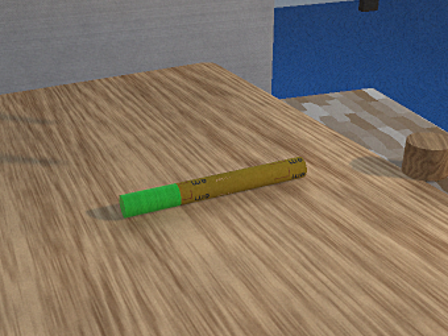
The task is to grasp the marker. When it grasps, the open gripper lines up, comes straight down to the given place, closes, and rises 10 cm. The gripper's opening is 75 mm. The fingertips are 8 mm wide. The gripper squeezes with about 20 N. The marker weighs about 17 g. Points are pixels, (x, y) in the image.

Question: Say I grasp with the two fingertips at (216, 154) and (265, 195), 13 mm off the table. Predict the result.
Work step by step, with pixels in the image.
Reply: Way in: clear.
The fingers overlap it by 3 mm from their tips.
They meet a corner or a slope.
That's too steep for friction to hold.
Answer: It slips out of the fingers as they lift.
